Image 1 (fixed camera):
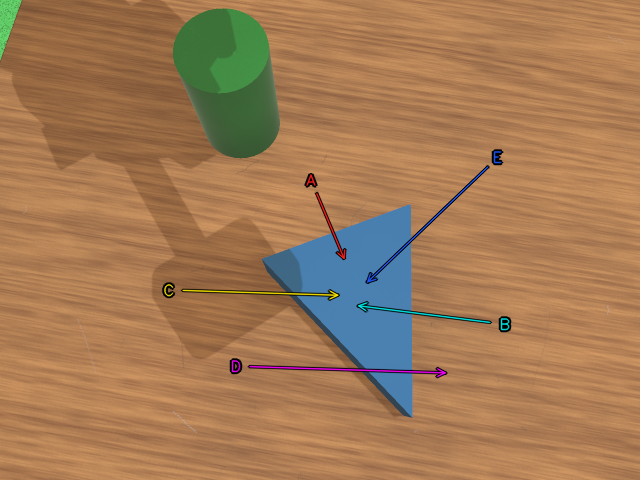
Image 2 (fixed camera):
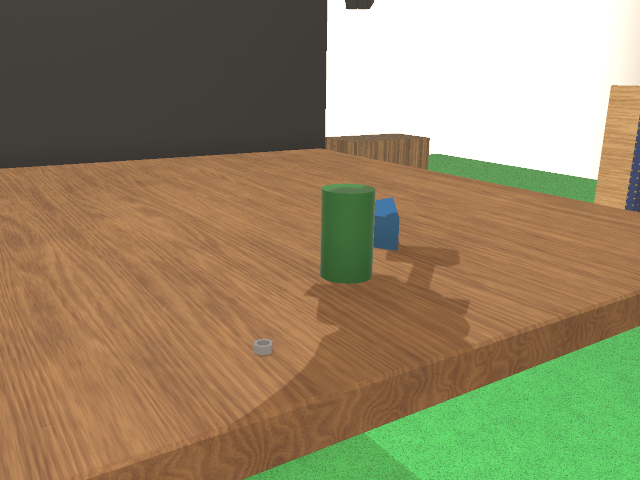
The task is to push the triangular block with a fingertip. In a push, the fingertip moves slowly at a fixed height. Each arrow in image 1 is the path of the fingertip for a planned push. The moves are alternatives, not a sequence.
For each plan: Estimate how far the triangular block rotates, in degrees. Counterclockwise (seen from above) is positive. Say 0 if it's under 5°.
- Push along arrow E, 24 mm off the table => 23
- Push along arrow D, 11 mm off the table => 35
